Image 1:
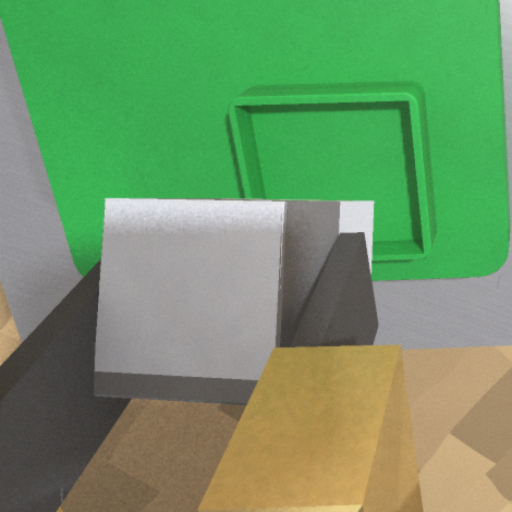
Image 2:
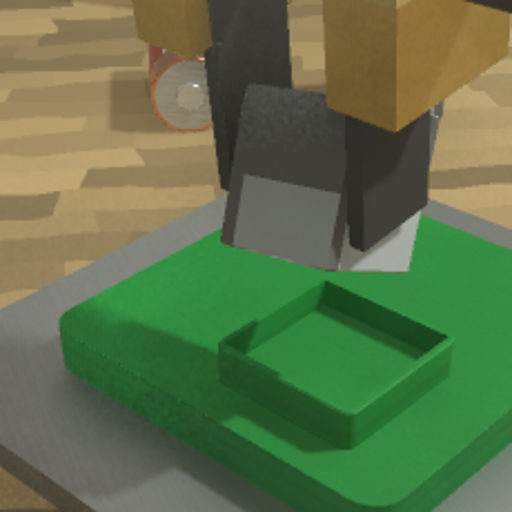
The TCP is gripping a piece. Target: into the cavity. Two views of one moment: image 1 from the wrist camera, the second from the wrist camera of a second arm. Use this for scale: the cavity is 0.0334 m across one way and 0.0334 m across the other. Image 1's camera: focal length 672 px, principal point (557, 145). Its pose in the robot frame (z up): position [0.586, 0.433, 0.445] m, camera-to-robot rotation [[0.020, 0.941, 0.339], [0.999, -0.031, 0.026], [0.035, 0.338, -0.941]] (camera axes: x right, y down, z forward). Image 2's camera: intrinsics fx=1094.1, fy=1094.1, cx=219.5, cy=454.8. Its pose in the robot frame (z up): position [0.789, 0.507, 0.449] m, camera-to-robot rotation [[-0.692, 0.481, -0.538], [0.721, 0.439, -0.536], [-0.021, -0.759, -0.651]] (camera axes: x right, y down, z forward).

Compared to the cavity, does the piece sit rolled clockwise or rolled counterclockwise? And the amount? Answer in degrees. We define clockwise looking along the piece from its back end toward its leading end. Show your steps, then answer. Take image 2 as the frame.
Across its leading end, its midline runs from (265, 246) to (366, 272)
Matched to the cavity, that would run from (264, 246) to (367, 272)
So it's rolled about 1° clockwise
Answer: clockwise, 1°
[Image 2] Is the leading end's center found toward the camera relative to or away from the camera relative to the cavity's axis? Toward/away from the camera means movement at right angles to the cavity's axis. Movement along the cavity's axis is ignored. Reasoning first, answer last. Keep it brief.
Image 2: leading end at (314, 258), cavity at (336, 339)
Image 1: leading end at (300, 274), cavity at (333, 183)
Let g be the gap along the axis, d the offset away from image 2's camera, and s the offset to the right in image 2
s ≈ -5.2 mm
In image 2 it looks 15.2 mm out along the axis: 0.82 g + 0.57 d + 0.01 s = 15.2
In image 1 it looks 4.5 mm across the axis (right is positive): -0.97 d + 0.23 s = 4.5
Solving: g = 22.7 mm, d = -5.9 mm
Answer: toward
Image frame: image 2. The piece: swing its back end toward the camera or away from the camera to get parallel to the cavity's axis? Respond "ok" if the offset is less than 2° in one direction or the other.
toward
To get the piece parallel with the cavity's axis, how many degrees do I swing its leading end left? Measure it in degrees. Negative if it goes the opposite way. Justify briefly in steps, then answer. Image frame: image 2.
Leading end at (314, 258)
20 mm back along its center line: (334, 152)
If it were straight, that would be at (318, 161)
The difference has a component of 15.2 px right
At about 5.47 px/mm, that's 15.2 / 5.47 = 2.8 mm
Its back end leans asin(2.8 / 20) = 8° that way, so its leading end points left
Answer: -8
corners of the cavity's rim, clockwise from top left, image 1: (234, 105), (408, 100), (424, 253), (263, 259)
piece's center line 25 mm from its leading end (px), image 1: (208, 295)
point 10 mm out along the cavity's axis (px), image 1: (318, 203)
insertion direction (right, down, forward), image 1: [-0.03, -0.34, 0.94]
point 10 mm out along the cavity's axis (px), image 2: (338, 299)
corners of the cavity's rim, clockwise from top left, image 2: (223, 343), (325, 280), (449, 336), (348, 409)
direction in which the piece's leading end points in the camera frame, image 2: [-0.16, 0.95, 0.28]
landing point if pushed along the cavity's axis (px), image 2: (310, 354)
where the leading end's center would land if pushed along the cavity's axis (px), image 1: (335, 218)
